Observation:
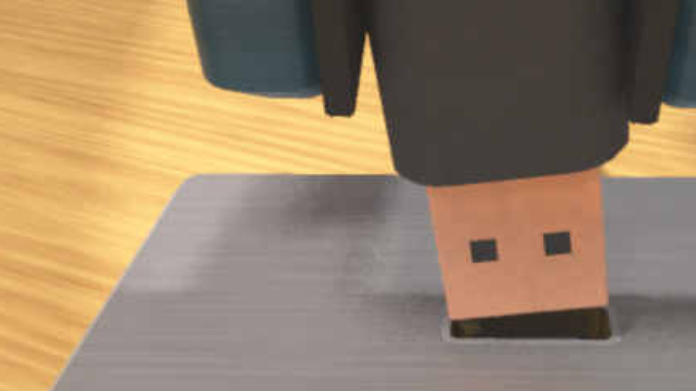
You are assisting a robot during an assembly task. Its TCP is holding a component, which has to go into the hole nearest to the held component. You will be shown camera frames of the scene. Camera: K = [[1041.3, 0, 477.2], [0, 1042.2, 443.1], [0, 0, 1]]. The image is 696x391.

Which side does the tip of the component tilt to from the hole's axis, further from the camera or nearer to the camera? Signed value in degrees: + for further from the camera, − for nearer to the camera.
3
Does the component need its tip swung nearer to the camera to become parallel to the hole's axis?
yes
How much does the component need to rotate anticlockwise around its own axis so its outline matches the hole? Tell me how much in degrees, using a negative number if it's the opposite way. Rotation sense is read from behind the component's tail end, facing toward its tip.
2
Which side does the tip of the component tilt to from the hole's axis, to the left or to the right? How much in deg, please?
right, 8°
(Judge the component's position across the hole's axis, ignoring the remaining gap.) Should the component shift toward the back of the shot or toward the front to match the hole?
Toward the back
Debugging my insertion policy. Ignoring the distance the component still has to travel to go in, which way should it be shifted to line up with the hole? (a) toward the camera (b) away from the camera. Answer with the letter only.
b
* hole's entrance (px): [530, 322]
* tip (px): [528, 299]
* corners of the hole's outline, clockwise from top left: [451, 306], [607, 307], [612, 340], [449, 338]
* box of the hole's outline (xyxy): [449, 306, 612, 340]
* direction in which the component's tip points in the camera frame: [0.13, 0.77, 0.62]
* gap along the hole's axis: 3.2 mm
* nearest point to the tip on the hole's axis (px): [531, 287]
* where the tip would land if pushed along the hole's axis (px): [527, 335]
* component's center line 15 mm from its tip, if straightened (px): [535, 103]
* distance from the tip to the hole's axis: 2.0 mm
